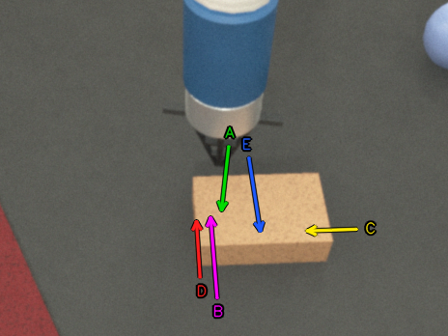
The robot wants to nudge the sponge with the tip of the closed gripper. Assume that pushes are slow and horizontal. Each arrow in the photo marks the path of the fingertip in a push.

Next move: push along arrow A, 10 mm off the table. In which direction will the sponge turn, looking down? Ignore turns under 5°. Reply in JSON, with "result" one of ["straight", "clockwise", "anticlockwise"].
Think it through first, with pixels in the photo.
The push goes from [228, 146] to [221, 209].
In the photo, it goes mostly down.
The center of mass is at [258, 218].
The push's line passes left of the center of mass.
Pushing down, left of the center of mass, turns it counterclockwise.
Answer: {"result": "anticlockwise"}
